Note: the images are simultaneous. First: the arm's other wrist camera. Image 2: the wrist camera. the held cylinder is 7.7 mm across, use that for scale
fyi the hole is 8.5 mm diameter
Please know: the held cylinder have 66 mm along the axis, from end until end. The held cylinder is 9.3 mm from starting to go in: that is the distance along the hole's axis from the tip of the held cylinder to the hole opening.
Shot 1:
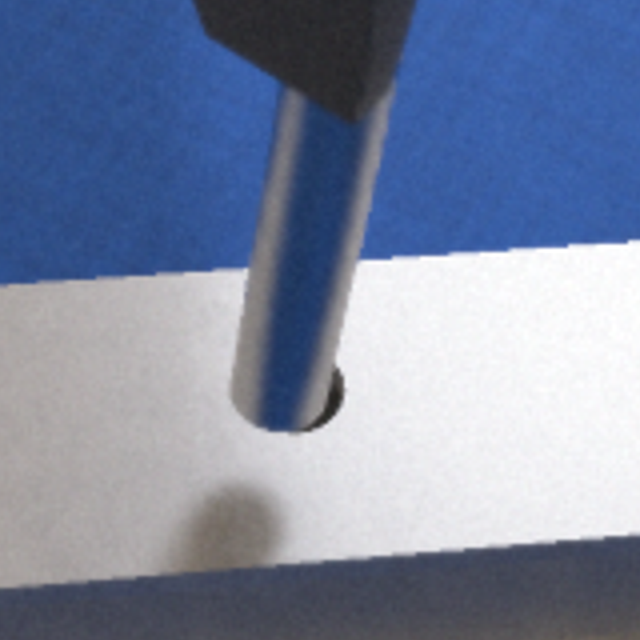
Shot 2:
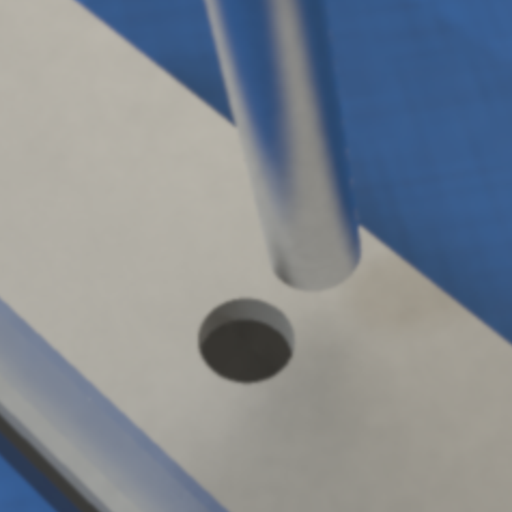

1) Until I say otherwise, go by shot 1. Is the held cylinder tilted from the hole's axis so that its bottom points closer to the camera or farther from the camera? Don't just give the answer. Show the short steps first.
Bottom at (277, 398)
30 mm back along its center line: (326, 142)
If it were straight, that would be at (282, 182)
The difference has a component of 44.6 px farther from the camera
At about 12.05 px/mm, that's 44.6 / 12.05 = 3.7 mm
Its rear end leans asin(3.7 / 30) = 7° that way, so its bottom points closer to the camera
So: Closer
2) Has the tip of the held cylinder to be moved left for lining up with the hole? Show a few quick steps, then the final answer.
Bottom at (277, 398), hole at (295, 388)
Gap along the axis ≈ 9.3 mm
Pushed straight in, it lands at (276, 452)
Its miss has a component of 17.2 px left
Scale that way ≈ 11.94 px/mm
Offset = 17.2 / 11.94 = 1.4 mm
So: No
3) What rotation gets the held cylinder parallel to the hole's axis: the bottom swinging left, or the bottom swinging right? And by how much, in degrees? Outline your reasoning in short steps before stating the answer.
Bottom at (277, 398)
30 mm back along its center line: (326, 142)
If it were straight, that would be at (282, 182)
The difference has a component of 43.5 px right
At about 14.8 px/mm, that's 43.5 / 14.8 = 2.9 mm
Its rear end leans asin(2.9 / 30) = 6° that way, so its bottom points left
So: Right, 6°
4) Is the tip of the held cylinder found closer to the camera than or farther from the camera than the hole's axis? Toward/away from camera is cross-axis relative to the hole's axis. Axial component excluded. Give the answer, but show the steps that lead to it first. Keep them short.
Shot 1: bottom at (277, 398), hole at (295, 388)
Shot 2: bottom at (315, 256), hole at (246, 340)
Let g be the gap along the axis, d the offset away from shot 1's camera, and s the offset to the right in shot 1
s ≈ -1.4 mm
In shot 1 it looks -0.8 mm out along the axis: 0.48 g + 0.88 d + 0.01 s = -0.8
In shot 2 it looks 7.1 mm out along the axis: 0.49 g - 0.57 d + 0.66 s = 7.1
Solving: g = 9.4 mm, d = -6.0 mm
So: Closer
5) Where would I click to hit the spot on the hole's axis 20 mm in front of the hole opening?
(299, 261)
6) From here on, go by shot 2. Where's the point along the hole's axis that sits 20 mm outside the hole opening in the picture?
(251, 209)
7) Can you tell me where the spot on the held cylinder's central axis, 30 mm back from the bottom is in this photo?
(269, 15)
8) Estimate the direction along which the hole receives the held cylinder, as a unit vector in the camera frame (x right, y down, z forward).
[0.00, 0.57, 0.82]
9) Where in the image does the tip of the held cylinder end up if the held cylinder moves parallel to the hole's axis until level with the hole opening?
(310, 313)
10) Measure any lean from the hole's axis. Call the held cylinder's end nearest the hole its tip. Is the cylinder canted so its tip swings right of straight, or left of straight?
Right
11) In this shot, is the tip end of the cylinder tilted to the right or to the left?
It's tilted to the right.
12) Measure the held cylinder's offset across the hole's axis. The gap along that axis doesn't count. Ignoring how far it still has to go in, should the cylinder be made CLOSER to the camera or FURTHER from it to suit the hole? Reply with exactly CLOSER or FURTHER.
CLOSER
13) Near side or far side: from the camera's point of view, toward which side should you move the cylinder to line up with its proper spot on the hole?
Near side
